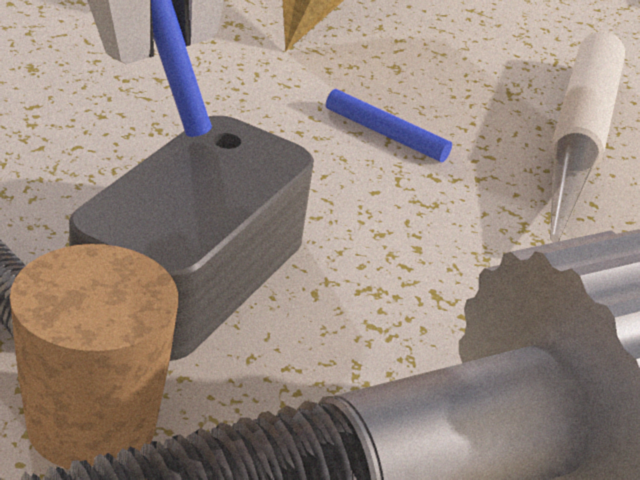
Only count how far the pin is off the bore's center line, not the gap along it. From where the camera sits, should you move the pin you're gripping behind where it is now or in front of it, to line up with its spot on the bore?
Behind
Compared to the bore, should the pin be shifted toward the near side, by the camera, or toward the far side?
Toward the far side, 1 mm.
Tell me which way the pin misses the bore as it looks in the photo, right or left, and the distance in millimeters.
Left, 6 millimeters
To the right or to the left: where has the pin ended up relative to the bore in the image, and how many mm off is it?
To the left, 6 mm
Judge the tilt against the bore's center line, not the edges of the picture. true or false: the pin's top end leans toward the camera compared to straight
false
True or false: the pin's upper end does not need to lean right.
false
